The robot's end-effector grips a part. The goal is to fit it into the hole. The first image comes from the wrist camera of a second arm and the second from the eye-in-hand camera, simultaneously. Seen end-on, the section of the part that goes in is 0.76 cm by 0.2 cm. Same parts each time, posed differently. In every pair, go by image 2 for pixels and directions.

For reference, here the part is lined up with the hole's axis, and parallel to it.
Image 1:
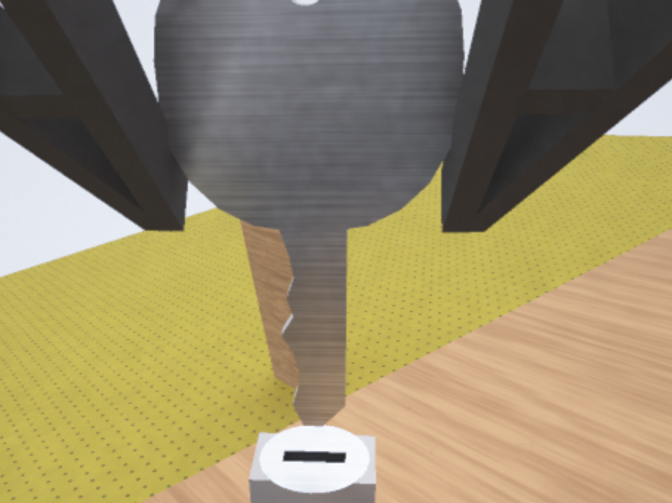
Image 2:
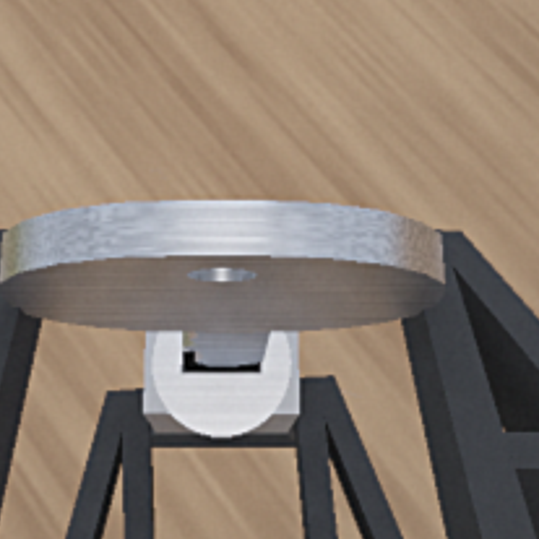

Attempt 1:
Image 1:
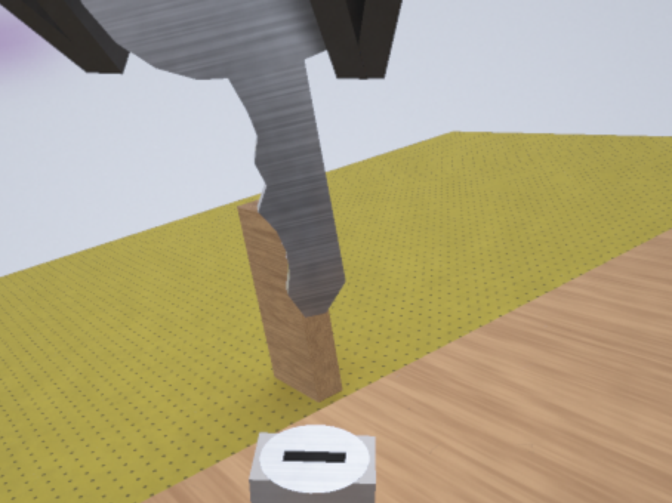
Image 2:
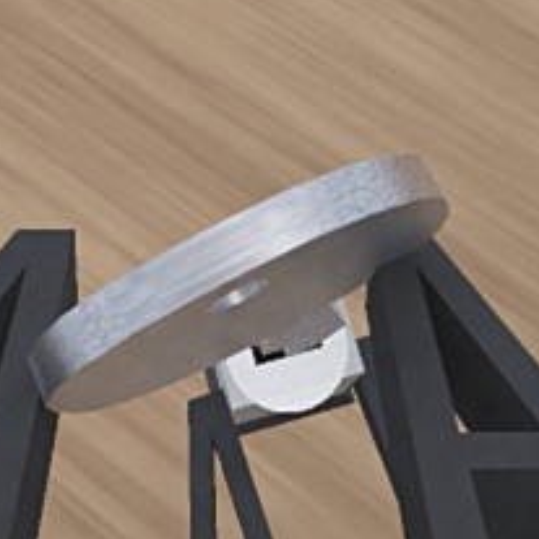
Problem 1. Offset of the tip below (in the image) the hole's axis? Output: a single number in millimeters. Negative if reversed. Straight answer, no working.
1.7

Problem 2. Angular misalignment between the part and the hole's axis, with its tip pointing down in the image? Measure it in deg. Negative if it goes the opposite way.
-2.9

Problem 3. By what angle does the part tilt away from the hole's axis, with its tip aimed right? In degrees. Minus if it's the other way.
9.9

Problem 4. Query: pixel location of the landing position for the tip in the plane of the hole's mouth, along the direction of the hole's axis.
[295, 362]

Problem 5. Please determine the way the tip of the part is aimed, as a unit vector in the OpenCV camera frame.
[0.16, 0.37, 0.92]

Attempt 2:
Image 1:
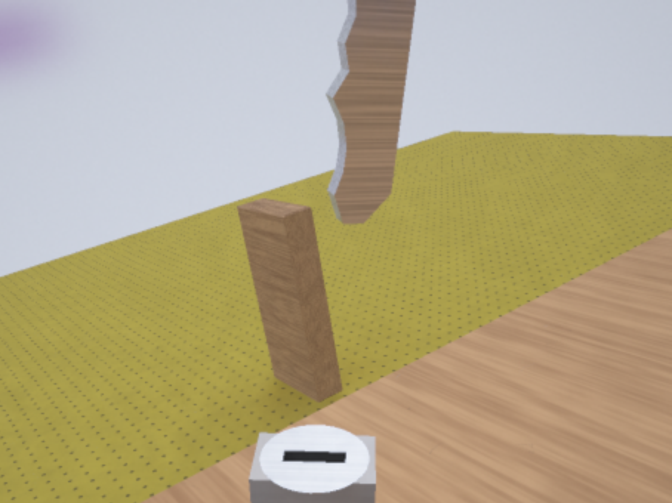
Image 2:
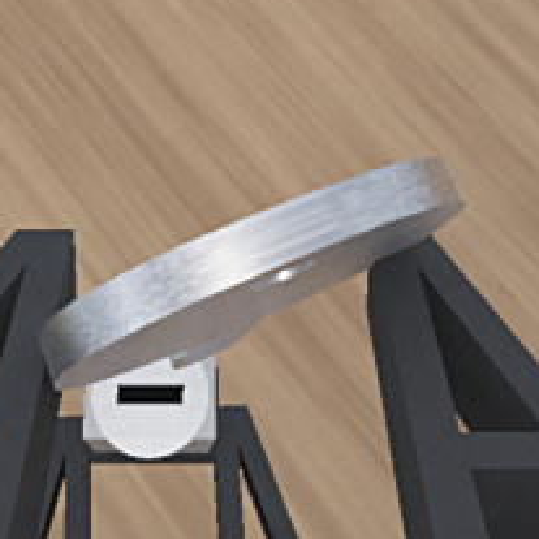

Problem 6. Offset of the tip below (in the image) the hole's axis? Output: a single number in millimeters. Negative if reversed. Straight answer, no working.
-0.8

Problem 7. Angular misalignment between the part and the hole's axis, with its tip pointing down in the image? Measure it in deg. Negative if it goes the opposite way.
-0.1

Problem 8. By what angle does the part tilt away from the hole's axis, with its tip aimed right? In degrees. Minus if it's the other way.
-4.9

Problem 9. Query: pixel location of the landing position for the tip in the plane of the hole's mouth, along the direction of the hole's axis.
[185, 387]

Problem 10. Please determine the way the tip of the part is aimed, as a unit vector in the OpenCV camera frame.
[-0.13, 0.42, 0.90]

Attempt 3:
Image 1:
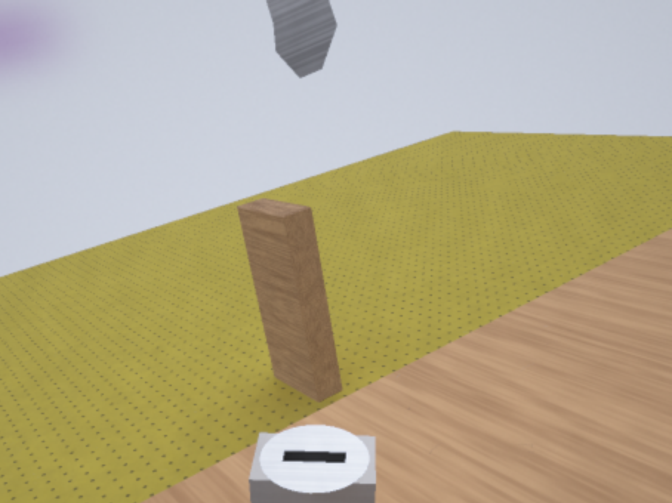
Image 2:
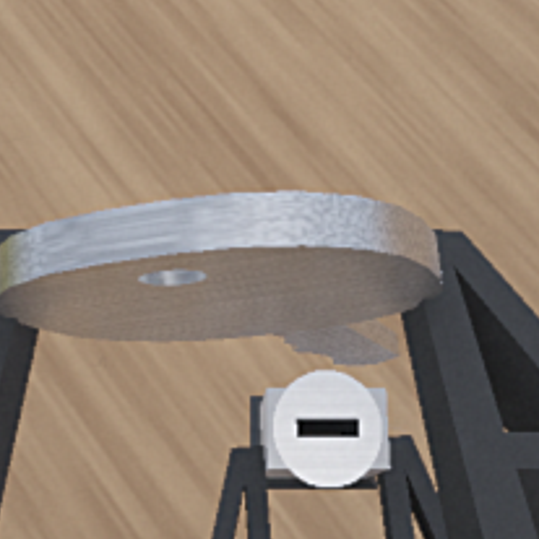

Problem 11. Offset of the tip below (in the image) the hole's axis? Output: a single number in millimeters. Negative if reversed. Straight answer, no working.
-3.2

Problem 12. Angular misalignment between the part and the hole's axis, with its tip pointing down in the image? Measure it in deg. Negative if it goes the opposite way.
0.3

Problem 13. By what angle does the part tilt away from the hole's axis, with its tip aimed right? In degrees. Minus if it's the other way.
20.4

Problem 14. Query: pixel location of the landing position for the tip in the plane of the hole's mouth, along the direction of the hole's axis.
[327, 400]

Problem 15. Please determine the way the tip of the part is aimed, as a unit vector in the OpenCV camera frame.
[0.34, 0.41, 0.85]

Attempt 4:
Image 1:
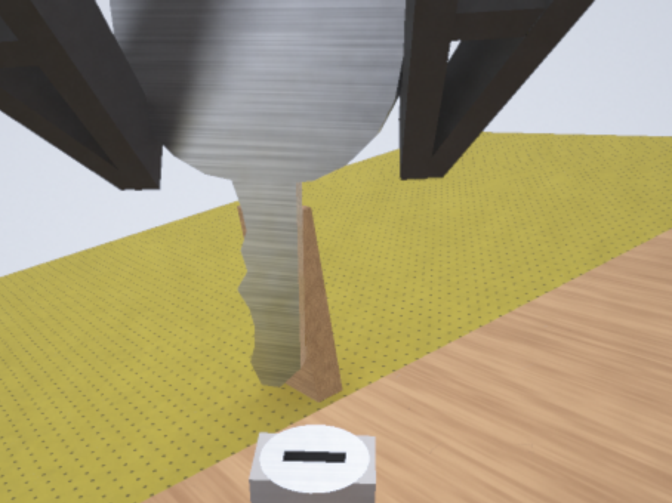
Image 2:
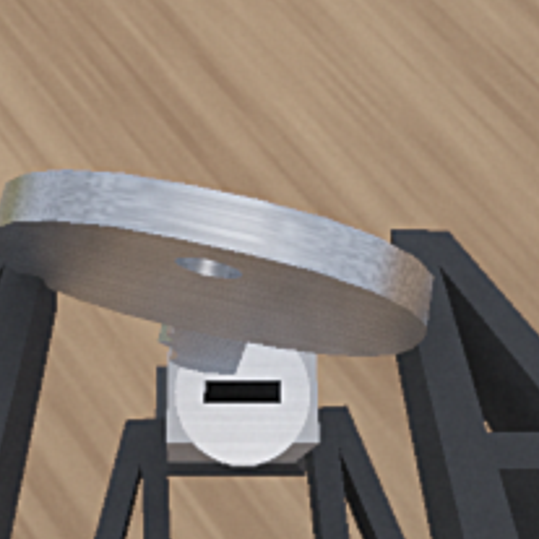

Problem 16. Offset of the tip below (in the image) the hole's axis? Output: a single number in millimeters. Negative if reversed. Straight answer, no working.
-1.7

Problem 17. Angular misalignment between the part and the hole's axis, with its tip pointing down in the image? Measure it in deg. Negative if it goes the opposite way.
-0.1

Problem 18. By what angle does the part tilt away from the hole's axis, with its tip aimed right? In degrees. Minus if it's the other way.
-0.1

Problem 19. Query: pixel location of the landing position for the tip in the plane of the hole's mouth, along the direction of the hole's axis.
[194, 374]

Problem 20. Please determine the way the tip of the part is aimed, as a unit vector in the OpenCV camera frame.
[-0.05, 0.45, 0.89]
